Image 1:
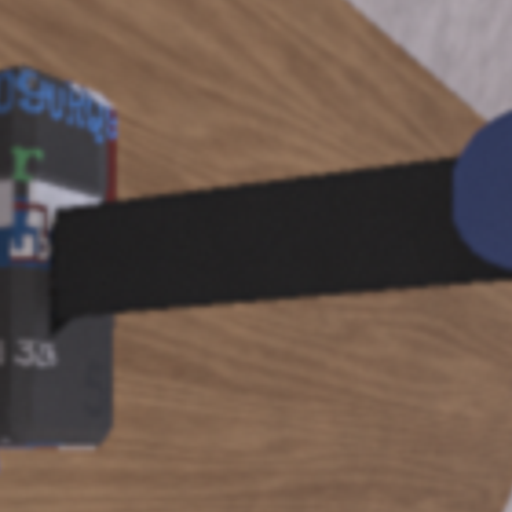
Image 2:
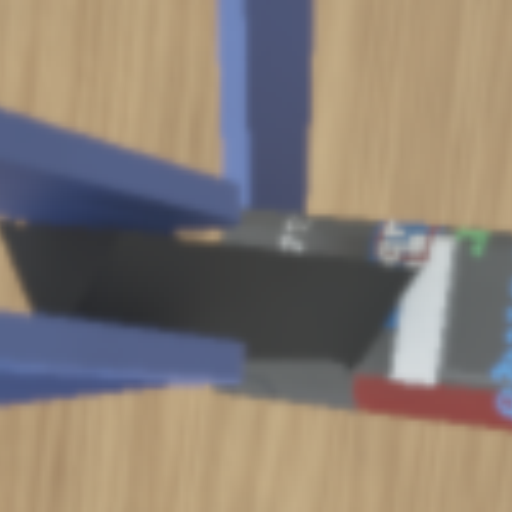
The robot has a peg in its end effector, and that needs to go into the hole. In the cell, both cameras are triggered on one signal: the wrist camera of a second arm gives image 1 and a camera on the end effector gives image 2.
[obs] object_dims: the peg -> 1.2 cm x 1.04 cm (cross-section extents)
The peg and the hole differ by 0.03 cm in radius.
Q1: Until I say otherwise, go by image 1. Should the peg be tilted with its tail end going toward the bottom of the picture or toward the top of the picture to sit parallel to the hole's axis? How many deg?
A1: Down, 0.8 degrees

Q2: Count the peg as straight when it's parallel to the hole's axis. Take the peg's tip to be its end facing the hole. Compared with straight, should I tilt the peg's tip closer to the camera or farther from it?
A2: Farther from the camera.

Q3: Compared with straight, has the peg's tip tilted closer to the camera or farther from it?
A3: Closer to the camera.

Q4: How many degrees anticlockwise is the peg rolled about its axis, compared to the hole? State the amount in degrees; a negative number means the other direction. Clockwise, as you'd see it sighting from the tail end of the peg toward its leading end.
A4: 1.1

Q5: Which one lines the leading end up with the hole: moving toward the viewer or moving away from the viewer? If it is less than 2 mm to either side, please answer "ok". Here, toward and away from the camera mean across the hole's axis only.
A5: ok

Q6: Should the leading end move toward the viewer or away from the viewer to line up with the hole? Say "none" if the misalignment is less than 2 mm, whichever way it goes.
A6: none
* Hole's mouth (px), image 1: [69, 281]
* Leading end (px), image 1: [71, 267]
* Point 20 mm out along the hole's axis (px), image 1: [229, 268]
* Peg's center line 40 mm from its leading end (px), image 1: [423, 230]
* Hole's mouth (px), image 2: [357, 301]
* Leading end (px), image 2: [368, 296]
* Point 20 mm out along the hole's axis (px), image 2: [275, 287]
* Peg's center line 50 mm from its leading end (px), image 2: [144, 276]
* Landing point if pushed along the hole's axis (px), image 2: [370, 296]
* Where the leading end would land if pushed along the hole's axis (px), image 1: [66, 267]
